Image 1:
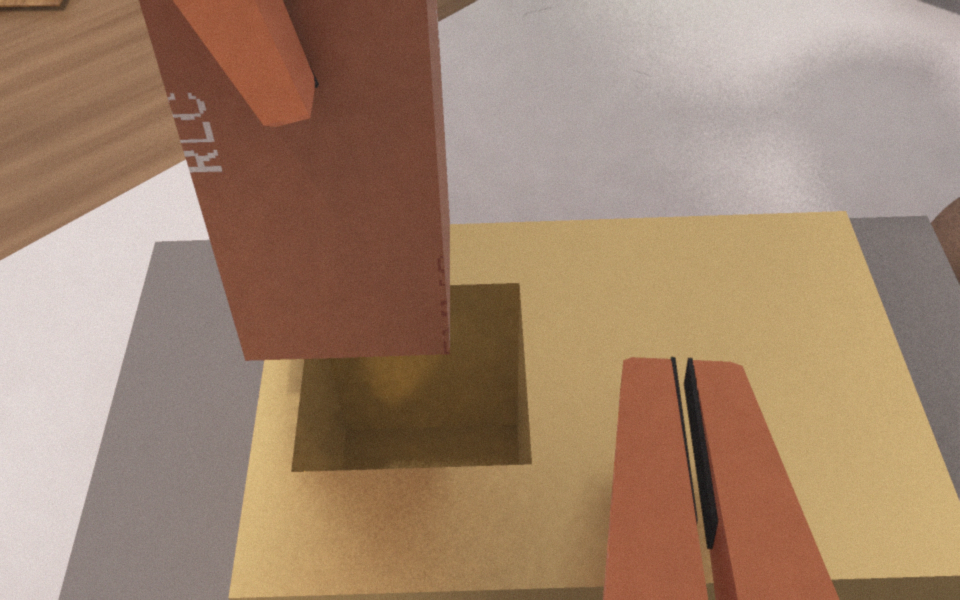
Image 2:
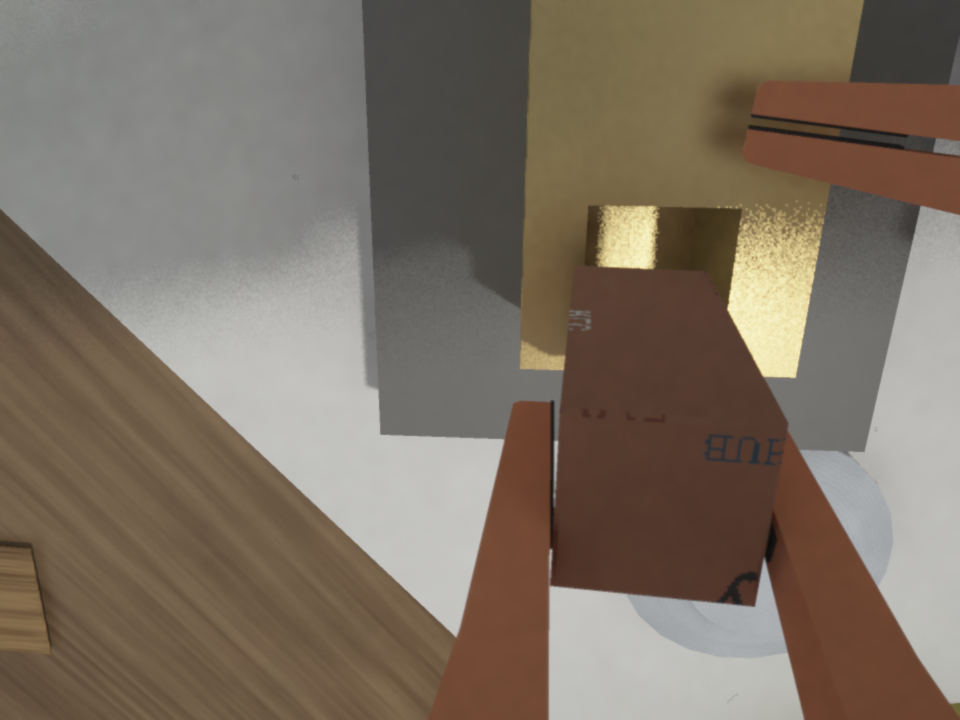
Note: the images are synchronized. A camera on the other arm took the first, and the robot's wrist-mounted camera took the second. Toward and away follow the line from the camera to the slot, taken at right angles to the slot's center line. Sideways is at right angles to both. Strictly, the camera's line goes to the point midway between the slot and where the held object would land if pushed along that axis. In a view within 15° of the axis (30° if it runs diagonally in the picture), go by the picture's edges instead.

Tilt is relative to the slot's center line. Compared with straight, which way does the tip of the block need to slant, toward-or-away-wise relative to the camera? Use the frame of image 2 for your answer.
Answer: Toward the camera
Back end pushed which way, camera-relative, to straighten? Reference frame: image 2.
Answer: Away from the camera.
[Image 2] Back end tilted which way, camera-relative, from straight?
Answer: Toward the camera.
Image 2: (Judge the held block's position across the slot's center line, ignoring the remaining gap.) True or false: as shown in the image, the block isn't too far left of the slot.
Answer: False
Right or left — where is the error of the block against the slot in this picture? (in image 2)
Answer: Left
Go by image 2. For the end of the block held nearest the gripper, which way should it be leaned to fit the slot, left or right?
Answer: right
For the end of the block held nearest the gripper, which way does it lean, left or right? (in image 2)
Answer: left
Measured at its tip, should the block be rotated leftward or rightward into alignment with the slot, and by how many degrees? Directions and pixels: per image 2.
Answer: Leftward, 4°
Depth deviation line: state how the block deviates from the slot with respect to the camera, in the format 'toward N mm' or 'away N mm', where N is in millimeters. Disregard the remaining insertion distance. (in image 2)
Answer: away 3 mm
